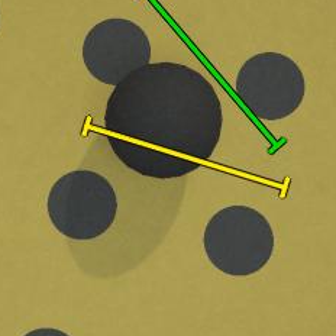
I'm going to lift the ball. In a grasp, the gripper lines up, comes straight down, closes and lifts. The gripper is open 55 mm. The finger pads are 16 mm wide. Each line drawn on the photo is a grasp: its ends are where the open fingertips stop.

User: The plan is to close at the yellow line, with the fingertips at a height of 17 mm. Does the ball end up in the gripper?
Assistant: Yes
